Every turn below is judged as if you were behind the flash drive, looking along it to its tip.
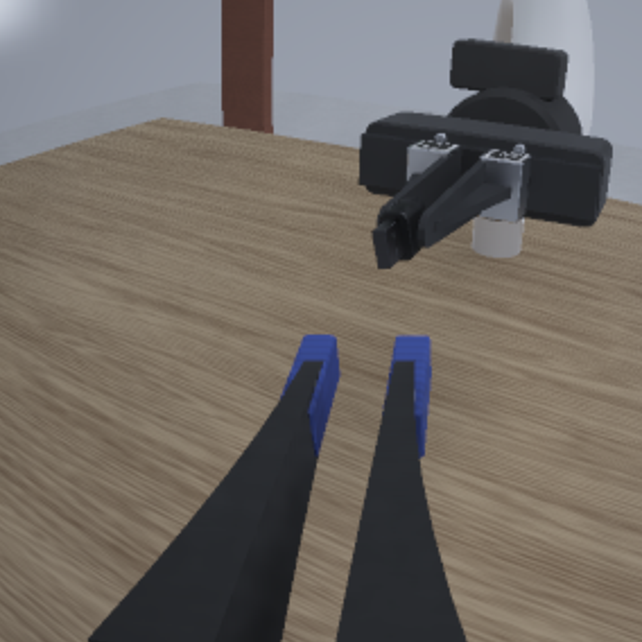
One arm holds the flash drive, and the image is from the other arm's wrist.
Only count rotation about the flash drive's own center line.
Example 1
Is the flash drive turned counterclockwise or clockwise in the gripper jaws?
Clockwise
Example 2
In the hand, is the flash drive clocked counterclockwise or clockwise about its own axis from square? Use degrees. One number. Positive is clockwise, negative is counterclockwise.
+12
